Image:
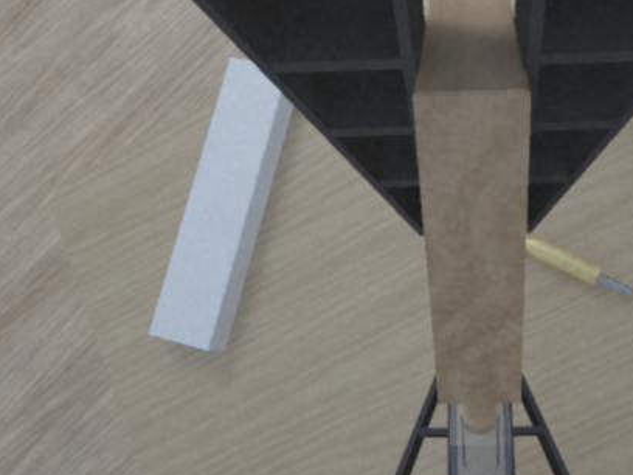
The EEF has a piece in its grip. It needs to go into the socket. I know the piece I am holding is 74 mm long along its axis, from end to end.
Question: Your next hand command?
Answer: It's lined up and straight, so guide it straight in.
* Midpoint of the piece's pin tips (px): (478, 342)
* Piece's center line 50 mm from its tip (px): (473, 149)
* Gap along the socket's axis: 1 mm
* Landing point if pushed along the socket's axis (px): (478, 345)
